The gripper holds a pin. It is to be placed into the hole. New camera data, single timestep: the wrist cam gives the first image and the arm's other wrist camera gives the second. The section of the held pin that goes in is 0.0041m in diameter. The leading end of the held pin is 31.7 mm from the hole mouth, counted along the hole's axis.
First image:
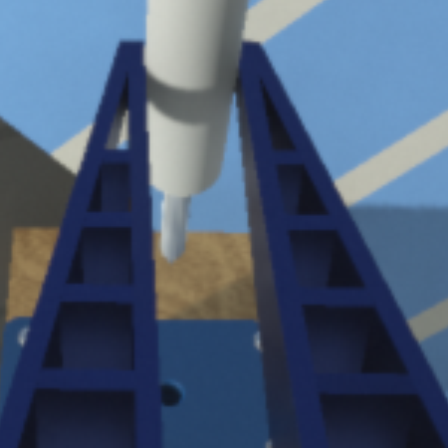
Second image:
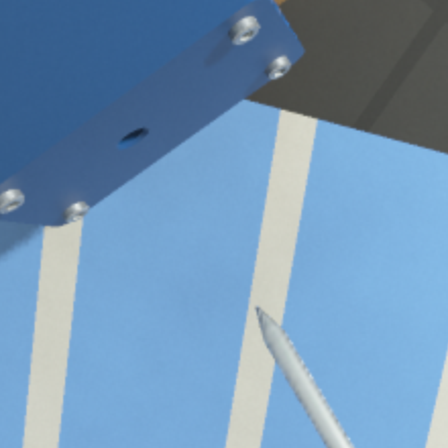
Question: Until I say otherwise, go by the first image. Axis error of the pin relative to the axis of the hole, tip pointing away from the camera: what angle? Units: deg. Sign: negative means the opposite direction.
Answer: 19

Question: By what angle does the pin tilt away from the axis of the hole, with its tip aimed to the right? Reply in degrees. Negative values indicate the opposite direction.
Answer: -1

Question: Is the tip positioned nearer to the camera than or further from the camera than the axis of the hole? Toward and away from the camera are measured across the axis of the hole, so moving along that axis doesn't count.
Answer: further
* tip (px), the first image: [170, 262]
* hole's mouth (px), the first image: [168, 392]
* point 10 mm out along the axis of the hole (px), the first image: [170, 357]
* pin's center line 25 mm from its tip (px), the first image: [178, 192]
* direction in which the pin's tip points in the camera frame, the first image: [0.03, 0.55, 0.83]
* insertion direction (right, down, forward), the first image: [0.01, 0.79, 0.61]
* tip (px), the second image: [256, 306]
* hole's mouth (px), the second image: [133, 138]
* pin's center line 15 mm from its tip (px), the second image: [299, 379]
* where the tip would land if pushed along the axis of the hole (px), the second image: [141, 137]
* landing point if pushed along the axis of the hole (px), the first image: [164, 382]
